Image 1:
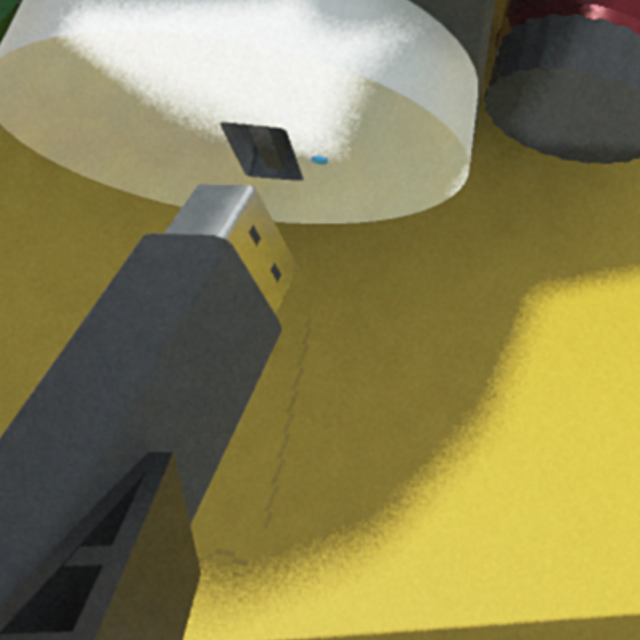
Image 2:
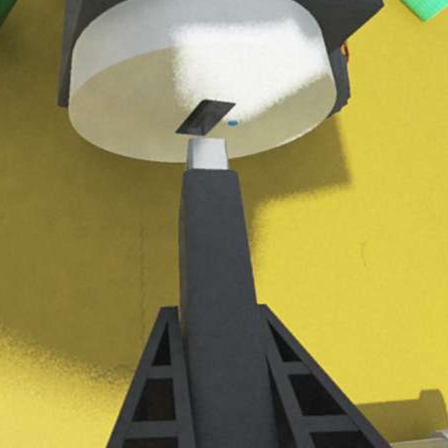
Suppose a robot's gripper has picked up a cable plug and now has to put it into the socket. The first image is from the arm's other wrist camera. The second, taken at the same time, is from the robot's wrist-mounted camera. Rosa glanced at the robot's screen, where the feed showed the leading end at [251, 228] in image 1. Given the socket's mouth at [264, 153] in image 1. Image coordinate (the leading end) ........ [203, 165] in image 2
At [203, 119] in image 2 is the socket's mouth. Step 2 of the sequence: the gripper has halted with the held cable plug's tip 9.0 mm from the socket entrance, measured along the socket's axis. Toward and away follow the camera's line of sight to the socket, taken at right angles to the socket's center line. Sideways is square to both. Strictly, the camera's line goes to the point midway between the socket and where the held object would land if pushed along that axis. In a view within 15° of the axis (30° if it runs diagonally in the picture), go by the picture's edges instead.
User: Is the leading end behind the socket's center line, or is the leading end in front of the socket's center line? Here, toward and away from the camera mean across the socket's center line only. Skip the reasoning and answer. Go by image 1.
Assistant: Behind
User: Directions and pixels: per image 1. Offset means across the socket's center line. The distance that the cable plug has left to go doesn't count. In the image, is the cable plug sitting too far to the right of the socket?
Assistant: Yes
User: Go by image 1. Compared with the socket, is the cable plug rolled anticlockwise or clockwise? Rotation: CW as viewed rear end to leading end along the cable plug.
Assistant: Anticlockwise
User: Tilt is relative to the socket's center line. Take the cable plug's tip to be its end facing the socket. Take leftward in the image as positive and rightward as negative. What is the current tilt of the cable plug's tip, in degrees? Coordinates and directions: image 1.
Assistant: -12°
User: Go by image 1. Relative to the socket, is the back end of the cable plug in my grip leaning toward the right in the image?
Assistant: No
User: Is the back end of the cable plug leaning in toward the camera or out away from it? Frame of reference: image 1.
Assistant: toward
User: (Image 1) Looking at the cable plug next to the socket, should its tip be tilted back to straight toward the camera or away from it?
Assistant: Its tip should be tilted back toward the camera.
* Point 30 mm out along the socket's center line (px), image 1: [196, 409]
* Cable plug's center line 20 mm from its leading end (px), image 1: [162, 382]
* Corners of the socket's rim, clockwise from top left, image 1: [217, 120], [286, 127], [304, 181], [245, 176]
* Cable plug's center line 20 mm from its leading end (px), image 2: [210, 260]
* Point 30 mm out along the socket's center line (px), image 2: [218, 277]
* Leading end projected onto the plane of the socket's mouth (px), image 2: [199, 123]
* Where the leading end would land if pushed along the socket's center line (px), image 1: [268, 161]
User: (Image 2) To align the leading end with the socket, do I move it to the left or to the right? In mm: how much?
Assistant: Right, 0.9 mm
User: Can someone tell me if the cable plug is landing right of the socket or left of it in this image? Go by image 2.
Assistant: It's landing left of it.
